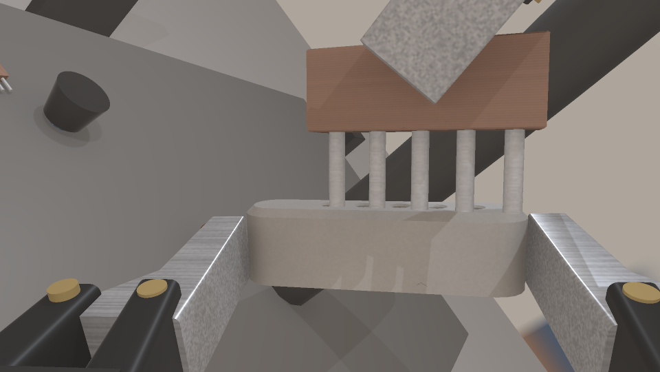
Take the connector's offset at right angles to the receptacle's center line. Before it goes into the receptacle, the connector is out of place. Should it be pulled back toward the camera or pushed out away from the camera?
Pushed out
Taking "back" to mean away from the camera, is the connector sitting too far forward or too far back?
too far forward
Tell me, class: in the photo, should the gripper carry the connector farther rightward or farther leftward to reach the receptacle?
It should carry it farther leftward.
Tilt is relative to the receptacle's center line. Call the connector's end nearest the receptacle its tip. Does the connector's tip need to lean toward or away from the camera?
It needs to lean away from the camera.
